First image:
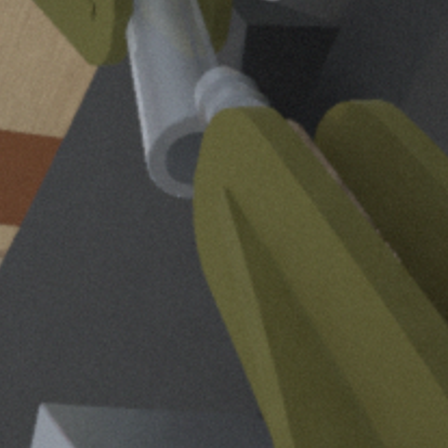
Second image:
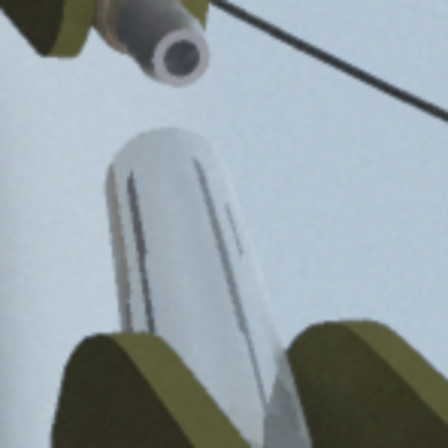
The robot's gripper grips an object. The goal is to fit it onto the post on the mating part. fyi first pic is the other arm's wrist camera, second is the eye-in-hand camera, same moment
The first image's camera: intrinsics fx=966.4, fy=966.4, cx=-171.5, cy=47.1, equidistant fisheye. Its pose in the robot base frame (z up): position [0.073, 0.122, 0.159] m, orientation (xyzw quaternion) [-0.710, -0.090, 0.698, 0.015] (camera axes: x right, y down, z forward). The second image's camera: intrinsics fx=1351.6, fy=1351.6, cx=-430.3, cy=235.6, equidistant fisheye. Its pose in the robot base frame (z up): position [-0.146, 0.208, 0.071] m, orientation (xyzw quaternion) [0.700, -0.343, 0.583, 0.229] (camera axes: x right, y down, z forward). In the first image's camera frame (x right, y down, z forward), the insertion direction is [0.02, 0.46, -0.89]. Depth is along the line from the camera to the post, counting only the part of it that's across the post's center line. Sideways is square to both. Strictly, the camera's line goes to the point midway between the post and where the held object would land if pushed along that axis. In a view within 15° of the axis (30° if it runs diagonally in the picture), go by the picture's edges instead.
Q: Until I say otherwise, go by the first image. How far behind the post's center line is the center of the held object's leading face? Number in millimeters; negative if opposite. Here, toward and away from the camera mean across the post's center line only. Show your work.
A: The first image: leading end at (196, 158), post at (218, 88)
The second image: leading end at (166, 186), post at (181, 58)
Let g be the gap along the axis, d the offset away from the first image's camera, and s the offset to the right in the first image
s ≈ -7.5 mm
In the first image it looks -5.9 mm out along the axis: 0.62 g - 0.78 d - 0.04 s = -5.9
In the second image it looks 10.6 mm across the axis (down is positive): 1.0 d + 0.03 s = 10.6
Solving: g = 3.6 mm, d = 10.8 mm
Final answer: 10.8
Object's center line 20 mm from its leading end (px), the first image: (179, 85)
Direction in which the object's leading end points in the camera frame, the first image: [-0.19, 0.46, -0.87]
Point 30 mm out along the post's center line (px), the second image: (288, 176)
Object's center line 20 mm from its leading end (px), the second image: (185, 271)
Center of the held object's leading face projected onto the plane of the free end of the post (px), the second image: (156, 172)
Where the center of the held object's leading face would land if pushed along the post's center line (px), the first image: (204, 174)

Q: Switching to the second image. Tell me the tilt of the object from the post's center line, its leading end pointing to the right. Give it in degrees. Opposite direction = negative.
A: 12

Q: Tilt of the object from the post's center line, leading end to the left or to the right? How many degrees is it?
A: Right, 12°
